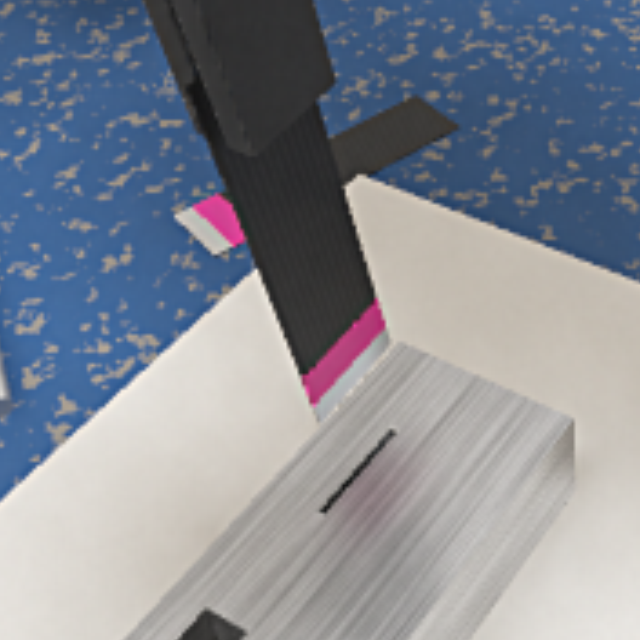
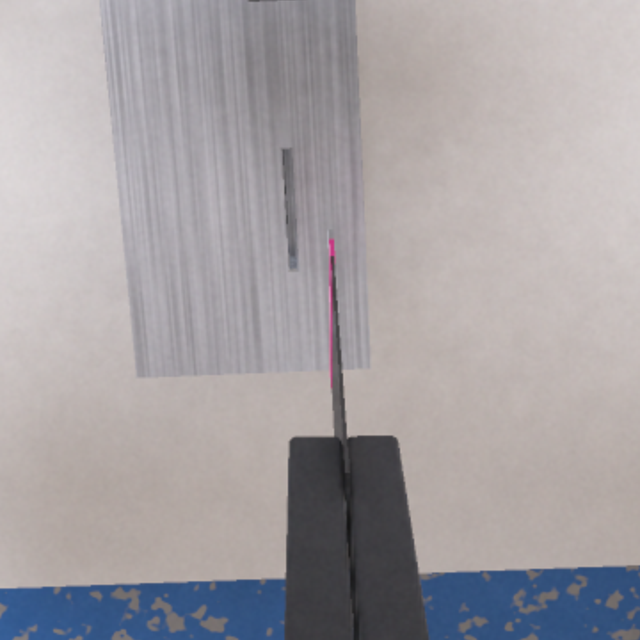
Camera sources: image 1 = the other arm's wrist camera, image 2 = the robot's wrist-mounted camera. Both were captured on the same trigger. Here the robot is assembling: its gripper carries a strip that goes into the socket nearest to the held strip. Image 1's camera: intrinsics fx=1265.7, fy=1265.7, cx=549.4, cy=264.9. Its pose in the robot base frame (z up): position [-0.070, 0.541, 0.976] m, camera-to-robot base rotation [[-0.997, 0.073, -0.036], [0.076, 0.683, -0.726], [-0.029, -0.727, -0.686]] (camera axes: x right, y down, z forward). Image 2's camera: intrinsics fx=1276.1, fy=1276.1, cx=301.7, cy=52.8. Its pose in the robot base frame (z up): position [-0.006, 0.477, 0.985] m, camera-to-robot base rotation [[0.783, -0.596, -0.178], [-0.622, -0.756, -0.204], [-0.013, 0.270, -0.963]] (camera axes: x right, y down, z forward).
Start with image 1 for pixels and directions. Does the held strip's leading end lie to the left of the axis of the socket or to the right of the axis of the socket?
Right
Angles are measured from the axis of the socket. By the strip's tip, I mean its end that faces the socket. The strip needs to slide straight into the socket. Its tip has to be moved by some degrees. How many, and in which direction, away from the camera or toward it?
3 degrees, toward the camera.
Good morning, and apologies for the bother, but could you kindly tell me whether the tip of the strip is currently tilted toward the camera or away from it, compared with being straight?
Away
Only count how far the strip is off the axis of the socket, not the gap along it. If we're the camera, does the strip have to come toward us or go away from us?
toward us
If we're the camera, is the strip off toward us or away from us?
away from us
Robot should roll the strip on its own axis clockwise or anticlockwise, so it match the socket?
anticlockwise
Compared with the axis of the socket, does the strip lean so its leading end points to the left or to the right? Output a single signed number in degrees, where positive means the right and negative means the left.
5
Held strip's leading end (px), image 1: (355, 382)
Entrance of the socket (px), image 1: (358, 468)
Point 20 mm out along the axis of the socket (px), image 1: (338, 372)
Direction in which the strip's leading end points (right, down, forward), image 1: [0.10, 0.67, 0.74]
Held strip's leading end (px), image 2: (330, 291)
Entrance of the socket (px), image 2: (289, 210)
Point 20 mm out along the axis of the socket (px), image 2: (285, 280)
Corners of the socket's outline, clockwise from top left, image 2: (282, 150), (290, 150), (297, 269), (289, 270)
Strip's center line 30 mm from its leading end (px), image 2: (337, 399)
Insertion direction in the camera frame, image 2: [0.01, -0.27, 0.96]
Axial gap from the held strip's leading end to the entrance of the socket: 8 mm
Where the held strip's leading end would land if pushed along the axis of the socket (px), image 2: (330, 262)
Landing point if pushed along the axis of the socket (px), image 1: (363, 420)
